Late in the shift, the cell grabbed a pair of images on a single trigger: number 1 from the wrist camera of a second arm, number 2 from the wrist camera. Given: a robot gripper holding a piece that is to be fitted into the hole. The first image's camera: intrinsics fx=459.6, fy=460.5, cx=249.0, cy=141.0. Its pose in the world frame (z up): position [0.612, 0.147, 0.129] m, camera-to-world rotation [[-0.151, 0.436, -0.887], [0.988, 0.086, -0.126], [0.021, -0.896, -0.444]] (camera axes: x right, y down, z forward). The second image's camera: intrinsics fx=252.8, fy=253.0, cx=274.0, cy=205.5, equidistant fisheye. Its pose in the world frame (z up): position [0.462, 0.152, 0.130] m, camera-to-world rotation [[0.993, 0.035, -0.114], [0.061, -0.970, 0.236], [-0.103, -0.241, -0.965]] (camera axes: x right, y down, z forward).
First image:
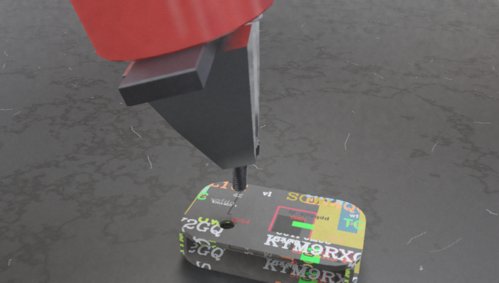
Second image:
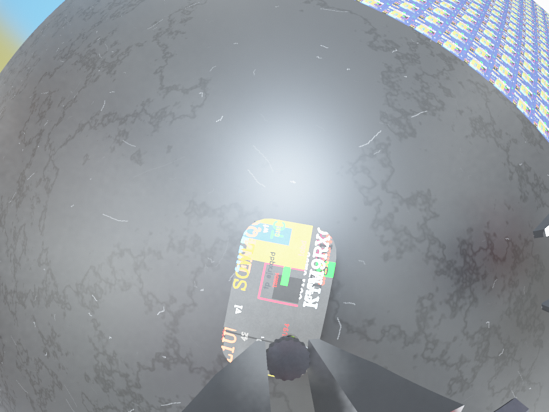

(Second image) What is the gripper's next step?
Tilt the piece's back end 6° left and 2° away from the camera, pivoting on its tip. Shift the piece 2 mm right and 5 mm away from the camera. Then slide it straight in.
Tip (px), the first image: (239,187)
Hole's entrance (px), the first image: (226,222)
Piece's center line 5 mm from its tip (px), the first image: (239,177)
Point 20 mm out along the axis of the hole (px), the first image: (226,180)
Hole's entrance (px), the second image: (289,342)
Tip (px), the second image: (284,342)
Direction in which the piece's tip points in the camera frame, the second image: [-0.01, 0.26, 0.96]
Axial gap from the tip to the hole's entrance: 17 mm
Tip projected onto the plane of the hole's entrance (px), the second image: (286,332)
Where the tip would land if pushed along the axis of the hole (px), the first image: (239,221)
